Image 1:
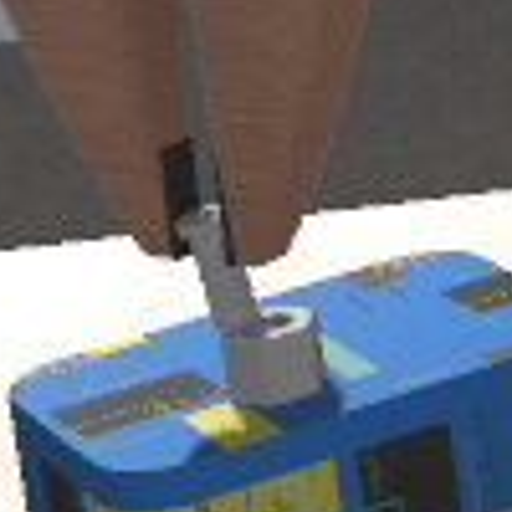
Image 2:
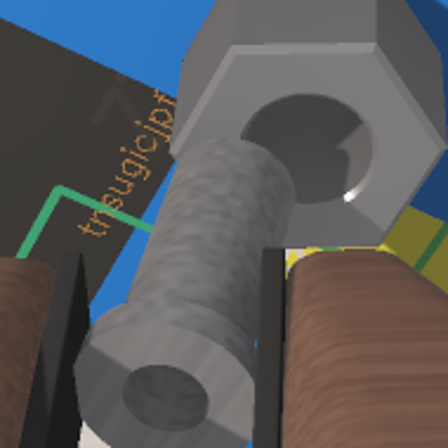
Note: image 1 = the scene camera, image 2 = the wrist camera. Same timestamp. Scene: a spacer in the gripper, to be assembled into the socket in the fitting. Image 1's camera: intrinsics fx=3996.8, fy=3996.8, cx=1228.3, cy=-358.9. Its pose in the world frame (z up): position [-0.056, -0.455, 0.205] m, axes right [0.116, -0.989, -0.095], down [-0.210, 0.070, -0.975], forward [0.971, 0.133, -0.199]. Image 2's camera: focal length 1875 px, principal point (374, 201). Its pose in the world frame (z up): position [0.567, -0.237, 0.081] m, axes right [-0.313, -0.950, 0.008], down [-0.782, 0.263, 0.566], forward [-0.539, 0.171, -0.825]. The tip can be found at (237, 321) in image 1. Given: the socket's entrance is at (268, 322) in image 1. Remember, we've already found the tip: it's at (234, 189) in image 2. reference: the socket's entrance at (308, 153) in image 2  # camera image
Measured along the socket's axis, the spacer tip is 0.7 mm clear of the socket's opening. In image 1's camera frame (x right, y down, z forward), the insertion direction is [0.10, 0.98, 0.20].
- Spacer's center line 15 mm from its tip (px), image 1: (211, 232)
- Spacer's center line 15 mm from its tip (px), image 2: (178, 359)
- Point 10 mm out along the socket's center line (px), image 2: (304, 256)
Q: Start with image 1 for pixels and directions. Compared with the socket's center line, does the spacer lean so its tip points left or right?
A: Right
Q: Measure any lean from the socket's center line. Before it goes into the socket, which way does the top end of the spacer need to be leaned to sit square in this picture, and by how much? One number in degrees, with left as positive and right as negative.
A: -7°
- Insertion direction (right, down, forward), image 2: [-0.01, -0.57, 0.82]
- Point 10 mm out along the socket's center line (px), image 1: (259, 262)
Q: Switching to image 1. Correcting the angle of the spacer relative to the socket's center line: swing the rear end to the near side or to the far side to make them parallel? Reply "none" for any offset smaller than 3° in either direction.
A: Near side
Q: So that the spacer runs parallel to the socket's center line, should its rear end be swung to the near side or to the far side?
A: Near side
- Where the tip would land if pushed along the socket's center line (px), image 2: (234, 183)
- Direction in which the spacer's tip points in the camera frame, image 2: [0.13, -0.58, 0.80]
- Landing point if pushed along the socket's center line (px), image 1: (238, 325)
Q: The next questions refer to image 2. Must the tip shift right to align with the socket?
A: Yes
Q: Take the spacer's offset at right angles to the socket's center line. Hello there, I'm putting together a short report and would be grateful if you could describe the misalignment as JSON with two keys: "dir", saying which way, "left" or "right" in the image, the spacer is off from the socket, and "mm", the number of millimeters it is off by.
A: {"dir": "left", "mm": 4.1}
